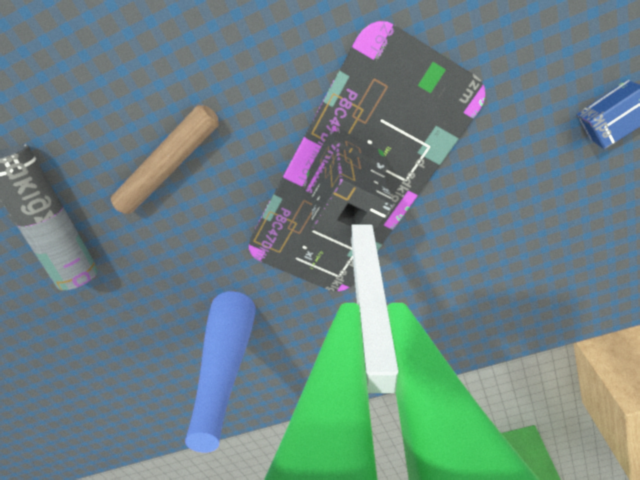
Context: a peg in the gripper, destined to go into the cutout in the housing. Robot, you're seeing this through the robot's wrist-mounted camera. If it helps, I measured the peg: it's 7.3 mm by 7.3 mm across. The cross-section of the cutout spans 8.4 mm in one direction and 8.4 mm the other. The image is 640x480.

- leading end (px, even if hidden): (361, 233)
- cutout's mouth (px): (352, 216)
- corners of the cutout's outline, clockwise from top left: (348, 202), (367, 212), (356, 229), (336, 220)
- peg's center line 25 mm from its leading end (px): (366, 272)
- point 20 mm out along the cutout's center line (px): (356, 246)
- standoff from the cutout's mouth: 1 mm
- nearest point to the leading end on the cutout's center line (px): (352, 218)
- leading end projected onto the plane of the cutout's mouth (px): (361, 231)
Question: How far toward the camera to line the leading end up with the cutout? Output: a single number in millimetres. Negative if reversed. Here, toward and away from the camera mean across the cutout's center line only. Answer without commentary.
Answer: +7
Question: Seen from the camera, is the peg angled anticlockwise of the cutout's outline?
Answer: Yes
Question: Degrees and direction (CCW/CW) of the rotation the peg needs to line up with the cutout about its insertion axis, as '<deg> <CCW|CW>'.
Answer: 29 CW
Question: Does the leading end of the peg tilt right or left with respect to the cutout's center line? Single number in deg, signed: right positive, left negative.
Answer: +1
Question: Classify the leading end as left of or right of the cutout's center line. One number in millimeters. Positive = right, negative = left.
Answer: +2
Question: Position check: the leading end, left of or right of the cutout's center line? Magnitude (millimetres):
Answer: 2 mm right
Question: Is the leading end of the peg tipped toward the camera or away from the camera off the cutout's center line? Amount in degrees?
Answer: 1° away
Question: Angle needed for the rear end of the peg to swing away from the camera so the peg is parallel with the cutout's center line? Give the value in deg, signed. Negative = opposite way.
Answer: +1
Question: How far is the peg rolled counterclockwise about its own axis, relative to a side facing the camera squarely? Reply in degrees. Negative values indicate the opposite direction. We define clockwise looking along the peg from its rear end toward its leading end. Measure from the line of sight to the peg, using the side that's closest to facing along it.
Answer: -9
